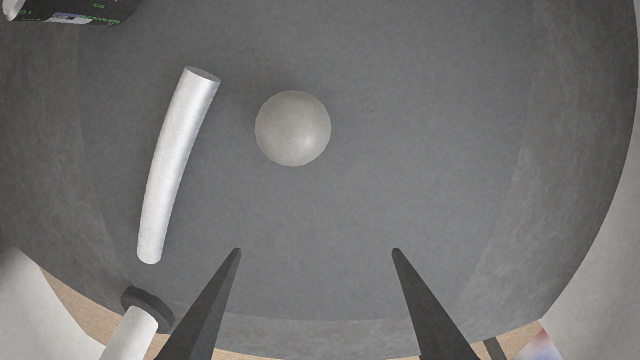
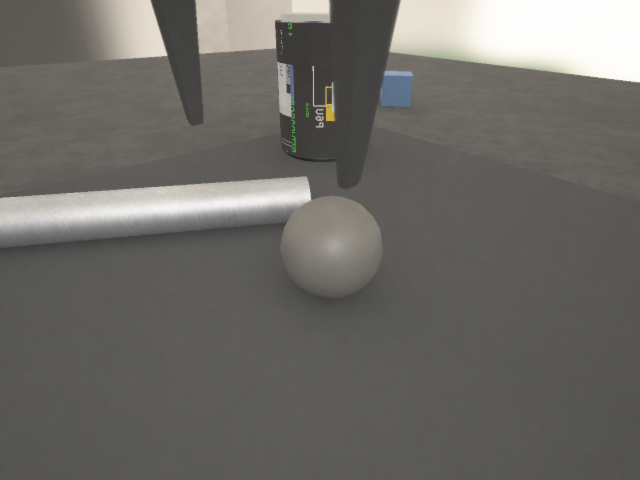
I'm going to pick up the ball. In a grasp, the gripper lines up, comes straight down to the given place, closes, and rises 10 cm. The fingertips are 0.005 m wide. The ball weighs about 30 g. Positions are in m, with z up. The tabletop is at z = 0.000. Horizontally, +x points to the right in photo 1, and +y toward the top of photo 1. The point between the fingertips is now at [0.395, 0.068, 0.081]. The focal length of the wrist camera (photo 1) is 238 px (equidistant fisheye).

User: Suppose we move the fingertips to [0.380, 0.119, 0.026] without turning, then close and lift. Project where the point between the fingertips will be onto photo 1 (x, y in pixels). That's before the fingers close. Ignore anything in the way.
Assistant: [289, 119]

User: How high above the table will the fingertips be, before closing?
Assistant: 0.026 m

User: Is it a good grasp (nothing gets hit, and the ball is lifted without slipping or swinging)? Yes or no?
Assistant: Yes
